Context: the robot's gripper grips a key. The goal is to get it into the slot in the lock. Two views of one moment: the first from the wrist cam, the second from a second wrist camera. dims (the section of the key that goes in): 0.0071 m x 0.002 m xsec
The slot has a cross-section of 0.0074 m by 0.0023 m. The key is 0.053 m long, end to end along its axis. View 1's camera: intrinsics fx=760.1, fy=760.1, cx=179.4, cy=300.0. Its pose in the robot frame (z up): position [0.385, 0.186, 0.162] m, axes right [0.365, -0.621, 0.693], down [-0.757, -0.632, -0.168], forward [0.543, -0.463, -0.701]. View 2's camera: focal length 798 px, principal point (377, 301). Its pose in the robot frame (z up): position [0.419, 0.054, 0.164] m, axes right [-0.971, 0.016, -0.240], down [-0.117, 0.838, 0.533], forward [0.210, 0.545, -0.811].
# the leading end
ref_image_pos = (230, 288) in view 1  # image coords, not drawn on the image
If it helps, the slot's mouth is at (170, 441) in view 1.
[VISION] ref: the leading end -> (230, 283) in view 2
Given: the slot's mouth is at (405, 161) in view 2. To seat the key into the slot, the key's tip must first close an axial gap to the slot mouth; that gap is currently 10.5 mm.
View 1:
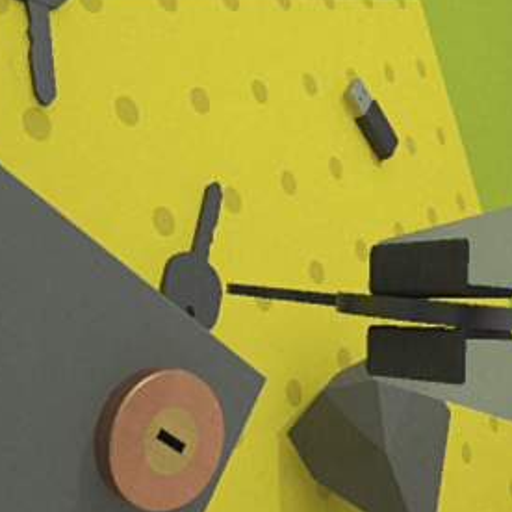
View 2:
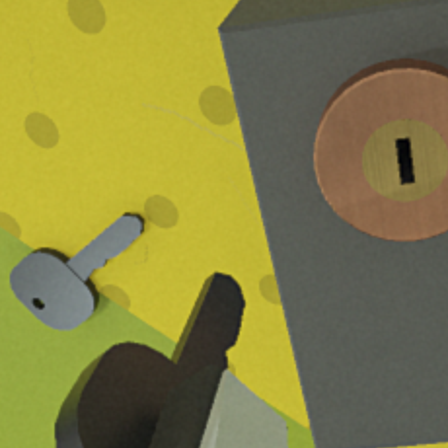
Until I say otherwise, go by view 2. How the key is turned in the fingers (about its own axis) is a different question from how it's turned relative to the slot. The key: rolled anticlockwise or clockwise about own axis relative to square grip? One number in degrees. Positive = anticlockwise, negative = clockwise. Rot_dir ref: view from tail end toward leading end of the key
0
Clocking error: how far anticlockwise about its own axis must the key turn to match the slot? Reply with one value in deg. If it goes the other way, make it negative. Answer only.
-30
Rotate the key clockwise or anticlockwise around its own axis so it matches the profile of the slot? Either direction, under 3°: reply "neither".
Clockwise
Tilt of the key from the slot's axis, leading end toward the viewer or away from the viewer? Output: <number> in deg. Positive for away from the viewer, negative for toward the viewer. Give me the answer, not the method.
5
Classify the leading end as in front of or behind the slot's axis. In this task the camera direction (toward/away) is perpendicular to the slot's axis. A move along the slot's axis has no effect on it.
Behind
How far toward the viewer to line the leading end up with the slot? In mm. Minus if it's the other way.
19.7
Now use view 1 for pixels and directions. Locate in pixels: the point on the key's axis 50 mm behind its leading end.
(488, 316)
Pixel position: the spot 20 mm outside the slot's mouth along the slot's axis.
(240, 461)
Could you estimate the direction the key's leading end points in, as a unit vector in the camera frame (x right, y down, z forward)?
[-0.65, -0.09, 0.76]
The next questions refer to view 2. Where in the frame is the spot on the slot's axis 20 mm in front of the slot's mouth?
(408, 219)
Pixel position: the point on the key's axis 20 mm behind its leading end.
(205, 352)
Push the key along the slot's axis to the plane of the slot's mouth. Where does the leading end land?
(241, 250)
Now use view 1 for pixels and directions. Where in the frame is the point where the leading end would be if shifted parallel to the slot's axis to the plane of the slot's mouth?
(194, 287)
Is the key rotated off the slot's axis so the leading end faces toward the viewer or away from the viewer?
Toward
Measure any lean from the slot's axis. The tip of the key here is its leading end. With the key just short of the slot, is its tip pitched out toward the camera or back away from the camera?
Out toward the camera
